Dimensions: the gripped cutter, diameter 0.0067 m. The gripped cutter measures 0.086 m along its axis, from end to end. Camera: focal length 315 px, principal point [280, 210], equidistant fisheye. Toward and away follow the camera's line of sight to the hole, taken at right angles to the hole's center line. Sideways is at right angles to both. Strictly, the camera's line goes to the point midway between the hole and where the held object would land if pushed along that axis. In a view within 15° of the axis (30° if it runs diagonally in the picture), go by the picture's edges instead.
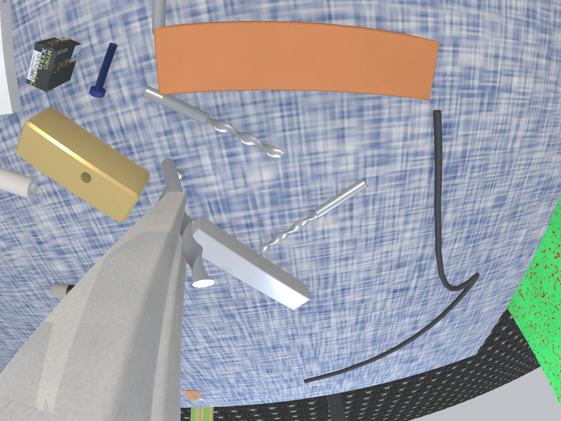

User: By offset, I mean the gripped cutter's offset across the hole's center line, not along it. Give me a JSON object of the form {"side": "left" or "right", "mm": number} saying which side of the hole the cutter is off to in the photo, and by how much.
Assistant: {"side": "right", "mm": 33.0}
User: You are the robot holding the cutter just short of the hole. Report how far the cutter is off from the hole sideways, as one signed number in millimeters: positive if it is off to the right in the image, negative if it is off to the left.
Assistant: +33.0 mm
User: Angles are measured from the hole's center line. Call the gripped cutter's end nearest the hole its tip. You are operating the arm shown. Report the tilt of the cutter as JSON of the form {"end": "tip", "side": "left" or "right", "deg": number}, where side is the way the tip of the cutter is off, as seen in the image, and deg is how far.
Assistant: {"end": "tip", "side": "left", "deg": 13}
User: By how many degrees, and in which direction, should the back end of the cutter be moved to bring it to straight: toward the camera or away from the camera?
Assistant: 14°, away from the camera
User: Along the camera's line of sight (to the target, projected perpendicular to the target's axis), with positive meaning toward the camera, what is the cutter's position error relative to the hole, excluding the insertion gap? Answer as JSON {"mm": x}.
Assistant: {"mm": 39.8}
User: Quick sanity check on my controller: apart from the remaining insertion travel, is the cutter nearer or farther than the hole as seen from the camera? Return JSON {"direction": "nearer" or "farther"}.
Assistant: {"direction": "nearer"}
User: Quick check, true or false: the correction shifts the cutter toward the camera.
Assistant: False
